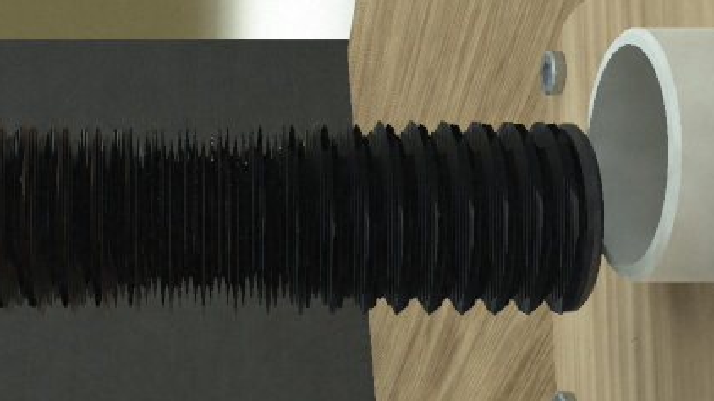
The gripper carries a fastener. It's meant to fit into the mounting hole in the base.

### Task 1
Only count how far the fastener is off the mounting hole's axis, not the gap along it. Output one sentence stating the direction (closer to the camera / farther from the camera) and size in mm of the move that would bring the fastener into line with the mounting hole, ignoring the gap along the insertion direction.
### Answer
Move it 8 mm closer to the camera.
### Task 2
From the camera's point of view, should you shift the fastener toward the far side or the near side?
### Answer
The near side
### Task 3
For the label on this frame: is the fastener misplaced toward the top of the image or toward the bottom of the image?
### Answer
Bottom
